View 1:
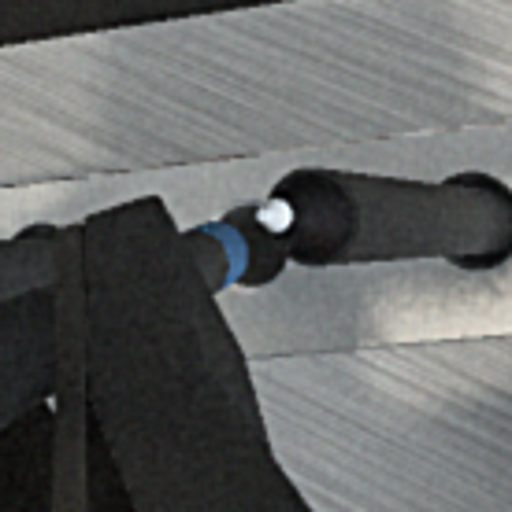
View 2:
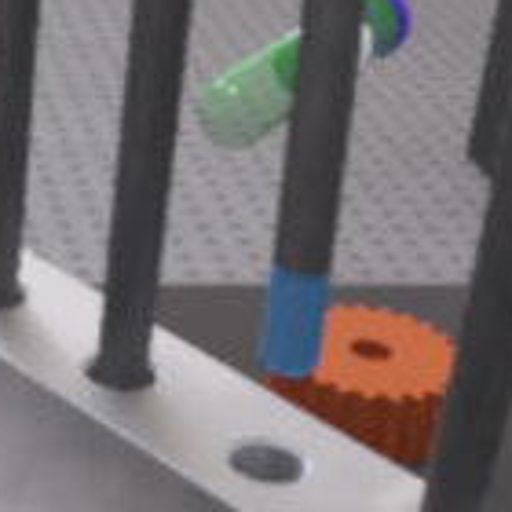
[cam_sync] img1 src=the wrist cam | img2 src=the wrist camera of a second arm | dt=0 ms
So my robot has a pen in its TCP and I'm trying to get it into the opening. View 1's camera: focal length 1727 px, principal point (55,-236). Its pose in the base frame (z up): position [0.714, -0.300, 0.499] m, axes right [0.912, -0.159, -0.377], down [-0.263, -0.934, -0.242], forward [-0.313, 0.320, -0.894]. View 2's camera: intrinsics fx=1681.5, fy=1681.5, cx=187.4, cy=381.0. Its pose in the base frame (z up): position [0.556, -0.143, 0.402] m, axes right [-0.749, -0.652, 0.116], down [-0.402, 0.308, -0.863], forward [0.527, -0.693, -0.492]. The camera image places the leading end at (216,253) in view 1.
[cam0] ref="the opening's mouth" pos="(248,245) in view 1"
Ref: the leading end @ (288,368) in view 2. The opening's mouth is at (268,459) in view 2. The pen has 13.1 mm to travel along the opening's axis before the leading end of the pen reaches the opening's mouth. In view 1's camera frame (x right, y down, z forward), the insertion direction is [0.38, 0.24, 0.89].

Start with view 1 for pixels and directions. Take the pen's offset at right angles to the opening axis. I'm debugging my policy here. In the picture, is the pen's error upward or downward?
Downward

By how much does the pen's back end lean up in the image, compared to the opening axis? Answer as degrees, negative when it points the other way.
-4

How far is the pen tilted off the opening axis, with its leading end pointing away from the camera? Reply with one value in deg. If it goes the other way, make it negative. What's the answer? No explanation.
+7

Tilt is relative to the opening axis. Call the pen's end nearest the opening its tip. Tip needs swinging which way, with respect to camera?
Toward the camera.
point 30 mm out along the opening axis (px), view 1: (168,248)
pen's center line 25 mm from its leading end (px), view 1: (172,275)
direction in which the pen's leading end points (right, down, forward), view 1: [0.26, 0.18, 0.95]
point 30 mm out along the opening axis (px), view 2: (304,243)
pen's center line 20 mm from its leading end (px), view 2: (308,209)
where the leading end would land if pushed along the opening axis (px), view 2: (273,458)
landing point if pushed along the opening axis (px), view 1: (248,252)

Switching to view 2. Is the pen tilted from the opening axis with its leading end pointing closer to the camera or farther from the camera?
closer

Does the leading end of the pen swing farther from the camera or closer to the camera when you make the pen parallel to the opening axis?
farther
